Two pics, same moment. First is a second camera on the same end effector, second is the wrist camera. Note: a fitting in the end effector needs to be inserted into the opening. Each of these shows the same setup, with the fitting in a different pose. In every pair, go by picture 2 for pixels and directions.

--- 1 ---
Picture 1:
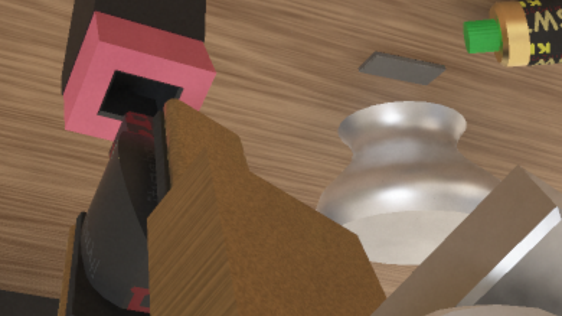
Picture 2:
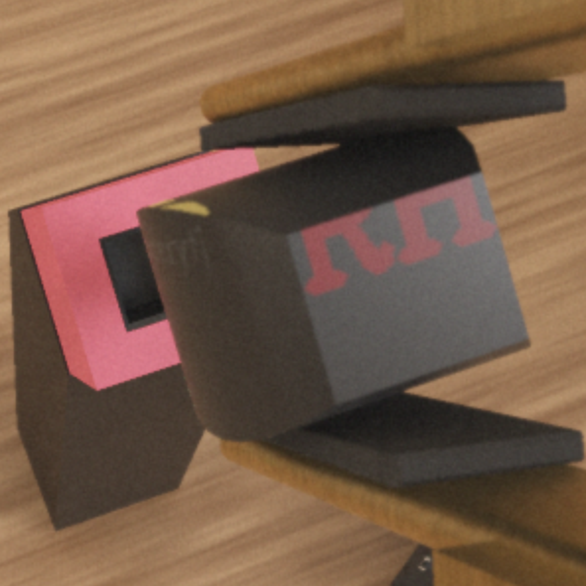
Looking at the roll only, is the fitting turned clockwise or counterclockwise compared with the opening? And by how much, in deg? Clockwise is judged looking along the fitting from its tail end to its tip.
0.0°
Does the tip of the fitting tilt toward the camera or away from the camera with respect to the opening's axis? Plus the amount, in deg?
Away, 0.1°

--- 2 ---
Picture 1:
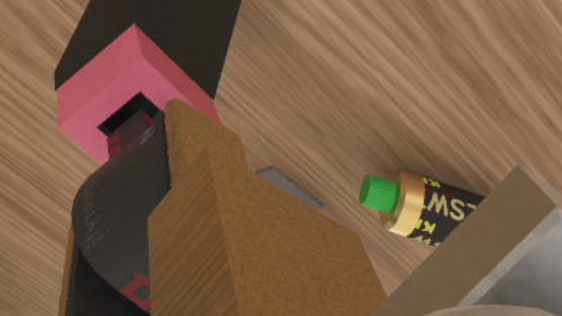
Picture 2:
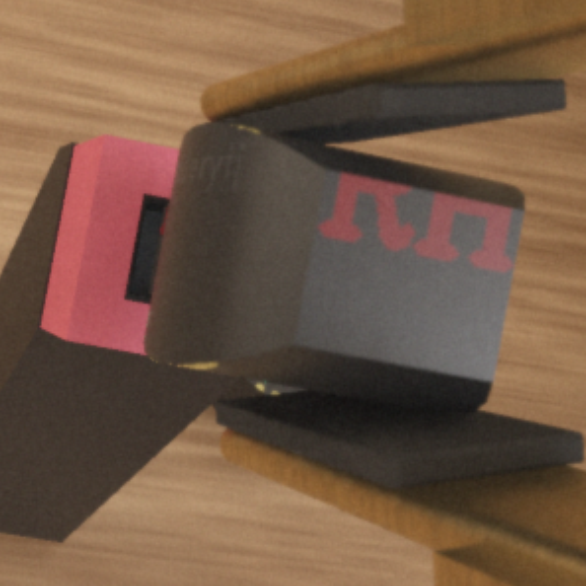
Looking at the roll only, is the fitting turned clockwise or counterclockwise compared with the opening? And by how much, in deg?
0.0°
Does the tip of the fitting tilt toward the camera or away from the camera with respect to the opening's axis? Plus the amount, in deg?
Toward, 0.1°

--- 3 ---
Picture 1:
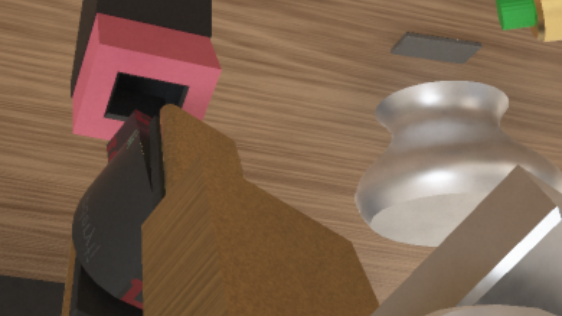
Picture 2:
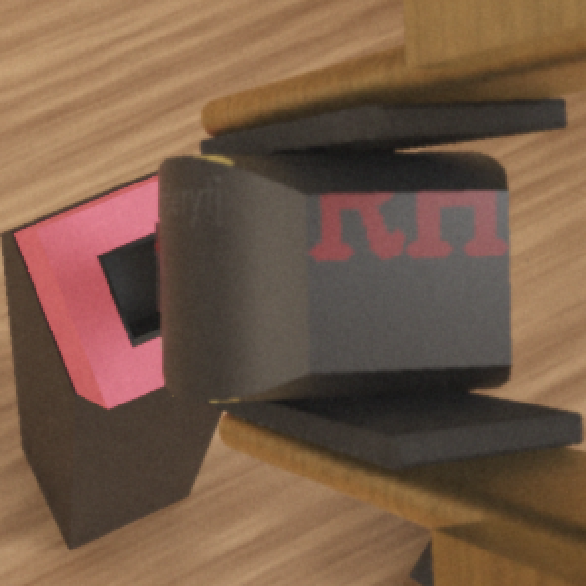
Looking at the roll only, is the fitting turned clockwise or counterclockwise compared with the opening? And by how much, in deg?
Clockwise, 20.2°
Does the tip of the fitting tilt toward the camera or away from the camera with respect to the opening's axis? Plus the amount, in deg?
Away, 1.1°

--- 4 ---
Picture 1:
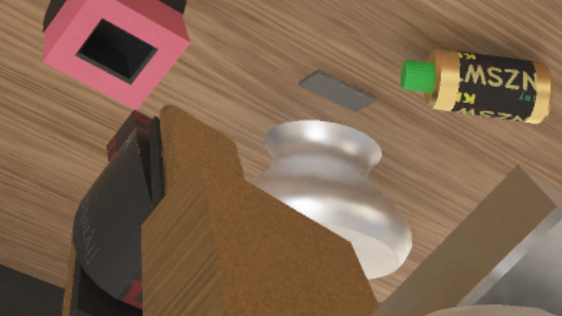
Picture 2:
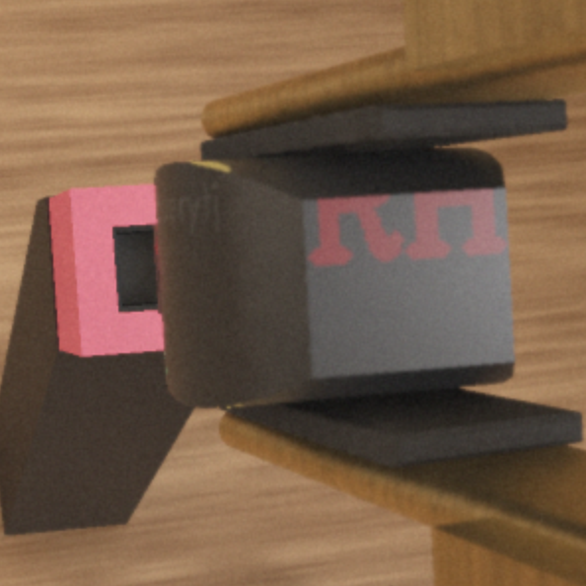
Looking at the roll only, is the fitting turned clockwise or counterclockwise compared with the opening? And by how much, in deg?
0.0°
